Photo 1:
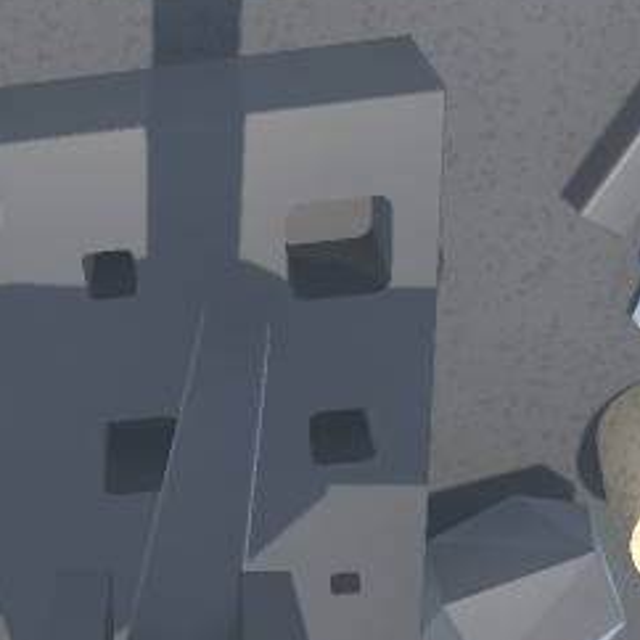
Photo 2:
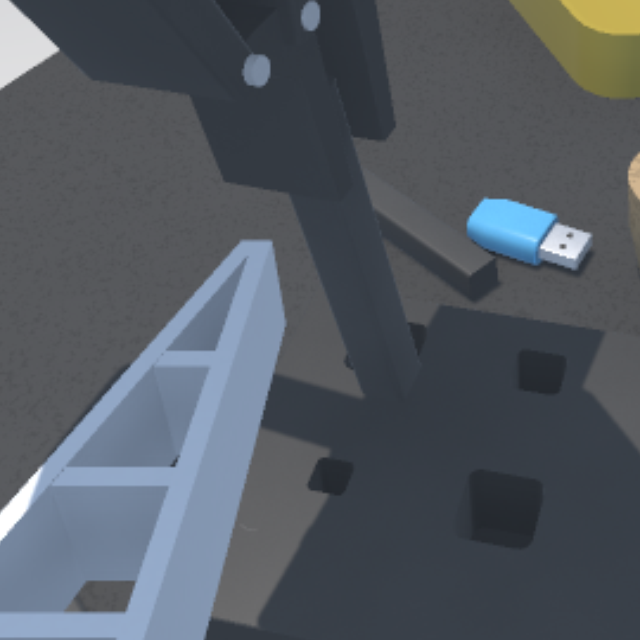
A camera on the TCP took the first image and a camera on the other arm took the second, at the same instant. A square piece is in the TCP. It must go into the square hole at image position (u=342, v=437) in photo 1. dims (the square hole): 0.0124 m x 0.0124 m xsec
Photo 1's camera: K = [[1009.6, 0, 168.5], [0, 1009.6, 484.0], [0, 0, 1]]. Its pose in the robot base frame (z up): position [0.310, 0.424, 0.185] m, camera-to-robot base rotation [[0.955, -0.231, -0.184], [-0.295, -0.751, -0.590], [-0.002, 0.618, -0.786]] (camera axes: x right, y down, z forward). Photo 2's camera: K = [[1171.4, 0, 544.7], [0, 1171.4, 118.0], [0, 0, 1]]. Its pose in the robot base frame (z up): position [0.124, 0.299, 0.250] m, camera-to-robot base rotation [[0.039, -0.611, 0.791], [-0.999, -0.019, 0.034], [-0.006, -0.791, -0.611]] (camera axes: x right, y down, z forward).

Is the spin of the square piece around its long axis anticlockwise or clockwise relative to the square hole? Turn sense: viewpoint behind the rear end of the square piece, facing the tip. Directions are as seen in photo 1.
clockwise
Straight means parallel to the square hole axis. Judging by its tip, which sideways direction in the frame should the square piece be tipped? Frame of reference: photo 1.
Left
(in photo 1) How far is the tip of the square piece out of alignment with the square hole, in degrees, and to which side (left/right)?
6.4 degrees, right
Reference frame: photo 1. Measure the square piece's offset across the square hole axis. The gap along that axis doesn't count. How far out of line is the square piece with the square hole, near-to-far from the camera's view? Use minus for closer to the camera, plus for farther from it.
-31.5 mm
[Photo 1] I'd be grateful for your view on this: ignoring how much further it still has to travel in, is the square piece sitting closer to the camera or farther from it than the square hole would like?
closer
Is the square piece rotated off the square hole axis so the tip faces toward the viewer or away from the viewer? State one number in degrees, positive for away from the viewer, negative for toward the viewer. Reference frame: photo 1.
4.7
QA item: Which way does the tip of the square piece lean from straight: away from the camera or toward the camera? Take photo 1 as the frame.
The tip leans 4.7° away from the camera.
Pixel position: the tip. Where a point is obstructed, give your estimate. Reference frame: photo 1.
[234, 341]
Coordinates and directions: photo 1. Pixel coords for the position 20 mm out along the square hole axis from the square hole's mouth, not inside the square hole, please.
[358, 504]
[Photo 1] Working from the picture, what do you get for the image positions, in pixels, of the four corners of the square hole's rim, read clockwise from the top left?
[308, 413], [376, 406], [376, 460], [310, 466]
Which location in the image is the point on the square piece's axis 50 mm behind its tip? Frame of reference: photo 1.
[204, 527]
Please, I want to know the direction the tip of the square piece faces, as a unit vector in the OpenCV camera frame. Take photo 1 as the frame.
[0.13, -0.57, 0.81]
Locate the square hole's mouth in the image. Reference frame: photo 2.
[538, 371]
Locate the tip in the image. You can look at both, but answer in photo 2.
[391, 378]
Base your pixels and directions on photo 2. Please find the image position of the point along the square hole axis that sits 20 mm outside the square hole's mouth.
[537, 314]
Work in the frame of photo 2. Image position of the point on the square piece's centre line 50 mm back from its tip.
[342, 233]
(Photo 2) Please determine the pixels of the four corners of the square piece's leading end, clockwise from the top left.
[379, 353], [422, 364], [403, 404], [359, 392]
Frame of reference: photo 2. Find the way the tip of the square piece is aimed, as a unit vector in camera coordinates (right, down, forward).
[0.10, 0.72, 0.69]
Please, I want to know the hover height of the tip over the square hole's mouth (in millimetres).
11.8 mm
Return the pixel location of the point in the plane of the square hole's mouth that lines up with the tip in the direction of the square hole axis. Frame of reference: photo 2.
[395, 411]
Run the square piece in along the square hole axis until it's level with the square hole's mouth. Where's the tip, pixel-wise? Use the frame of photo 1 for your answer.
[231, 307]
